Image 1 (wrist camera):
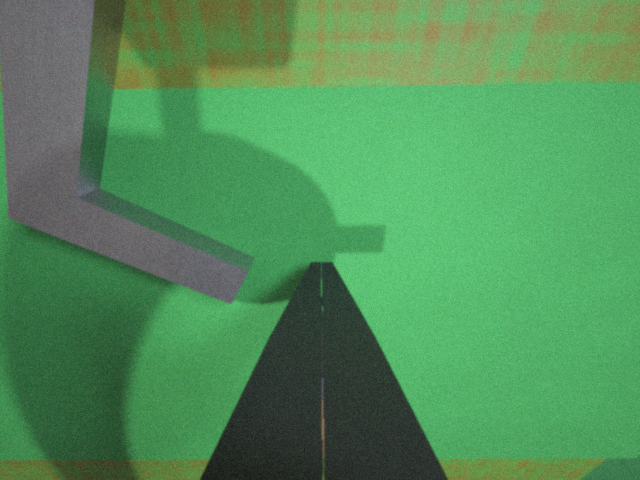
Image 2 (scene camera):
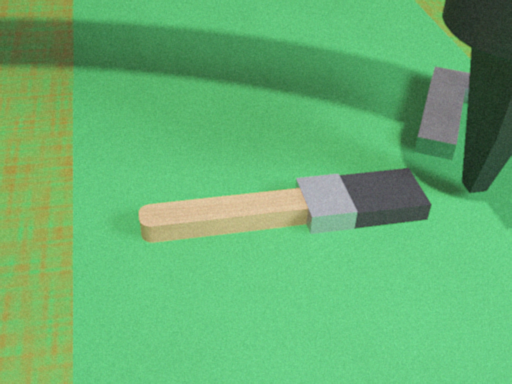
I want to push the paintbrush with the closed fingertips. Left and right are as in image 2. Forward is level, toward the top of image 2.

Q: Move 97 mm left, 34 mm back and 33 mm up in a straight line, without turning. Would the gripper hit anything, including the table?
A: No.
